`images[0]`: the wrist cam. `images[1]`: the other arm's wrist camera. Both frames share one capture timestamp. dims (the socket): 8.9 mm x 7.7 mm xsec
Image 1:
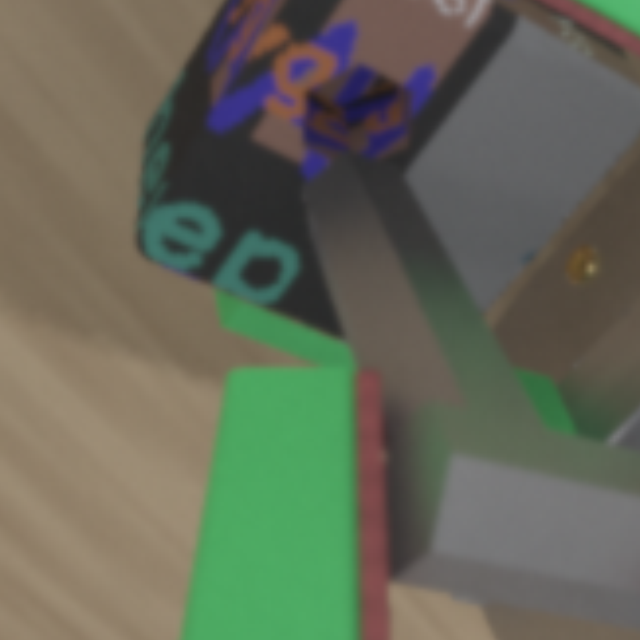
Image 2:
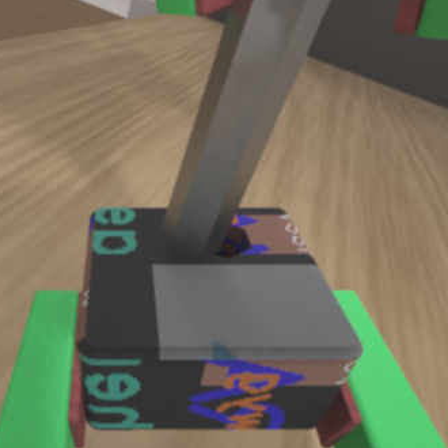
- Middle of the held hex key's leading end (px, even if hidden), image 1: (353, 198)
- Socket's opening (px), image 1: (357, 119)
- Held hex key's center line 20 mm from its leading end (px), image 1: (414, 335)
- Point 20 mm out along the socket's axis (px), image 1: (392, 297)
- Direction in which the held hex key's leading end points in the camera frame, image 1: [-0.18, -0.43, 0.89]
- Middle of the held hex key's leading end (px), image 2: (188, 242)
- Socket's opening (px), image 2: (221, 238)
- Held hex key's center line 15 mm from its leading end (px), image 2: (229, 135)
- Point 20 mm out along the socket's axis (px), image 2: (250, 91)
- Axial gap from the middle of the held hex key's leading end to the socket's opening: 1.4 mm
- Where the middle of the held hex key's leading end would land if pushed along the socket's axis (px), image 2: (187, 251)
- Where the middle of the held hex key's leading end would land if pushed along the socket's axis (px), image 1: (351, 187)
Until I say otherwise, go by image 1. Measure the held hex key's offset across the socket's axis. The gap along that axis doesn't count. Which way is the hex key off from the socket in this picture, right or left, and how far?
Left, 1.3 mm
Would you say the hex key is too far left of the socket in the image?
Yes
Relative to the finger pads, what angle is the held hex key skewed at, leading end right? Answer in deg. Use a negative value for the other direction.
-9
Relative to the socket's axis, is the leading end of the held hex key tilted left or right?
Left
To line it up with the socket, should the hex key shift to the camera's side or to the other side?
the camera's side
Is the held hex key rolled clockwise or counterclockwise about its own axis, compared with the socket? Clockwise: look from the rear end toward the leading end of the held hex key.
Counterclockwise
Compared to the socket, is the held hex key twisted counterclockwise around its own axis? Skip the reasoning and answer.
Yes
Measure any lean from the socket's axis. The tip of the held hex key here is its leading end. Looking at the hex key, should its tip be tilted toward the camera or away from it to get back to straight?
toward
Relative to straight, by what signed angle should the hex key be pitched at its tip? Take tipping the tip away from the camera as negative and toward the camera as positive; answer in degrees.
+10°
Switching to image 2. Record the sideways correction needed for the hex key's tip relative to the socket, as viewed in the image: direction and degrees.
Right, 11°
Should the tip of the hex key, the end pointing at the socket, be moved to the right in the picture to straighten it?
Yes
